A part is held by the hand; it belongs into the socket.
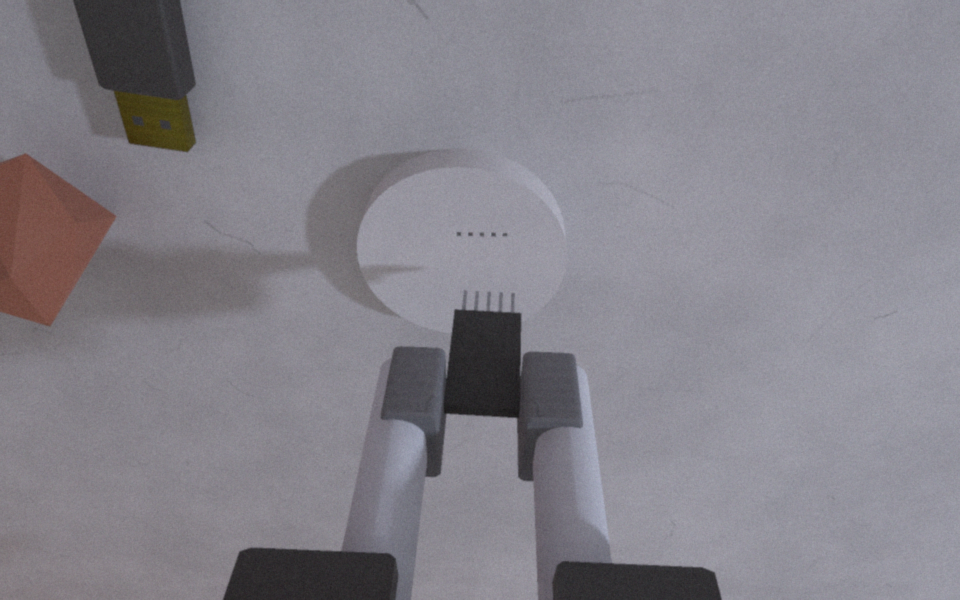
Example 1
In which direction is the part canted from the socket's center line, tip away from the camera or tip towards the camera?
Towards
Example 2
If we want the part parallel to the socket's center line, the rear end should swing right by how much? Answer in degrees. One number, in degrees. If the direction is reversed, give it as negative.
1
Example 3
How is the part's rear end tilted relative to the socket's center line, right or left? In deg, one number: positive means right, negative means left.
-1
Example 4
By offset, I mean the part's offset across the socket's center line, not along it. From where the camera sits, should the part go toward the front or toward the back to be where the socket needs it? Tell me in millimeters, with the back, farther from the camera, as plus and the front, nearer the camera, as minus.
-6.7 mm
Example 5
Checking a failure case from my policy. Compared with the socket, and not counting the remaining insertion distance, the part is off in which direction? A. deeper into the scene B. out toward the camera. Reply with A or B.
A
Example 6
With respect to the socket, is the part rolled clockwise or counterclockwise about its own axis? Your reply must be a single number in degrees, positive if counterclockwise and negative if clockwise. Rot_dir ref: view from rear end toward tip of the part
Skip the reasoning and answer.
-1
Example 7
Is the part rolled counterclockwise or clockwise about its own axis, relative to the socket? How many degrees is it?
Clockwise, 1°
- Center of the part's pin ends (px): (489, 292)
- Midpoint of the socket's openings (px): (481, 234)
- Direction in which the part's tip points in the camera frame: [0.06, -0.74, 0.66]
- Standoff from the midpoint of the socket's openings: 11.6 mm
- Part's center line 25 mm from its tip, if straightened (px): (486, 383)
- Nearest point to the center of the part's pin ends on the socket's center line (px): (479, 267)
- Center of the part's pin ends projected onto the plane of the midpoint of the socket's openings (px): (490, 259)
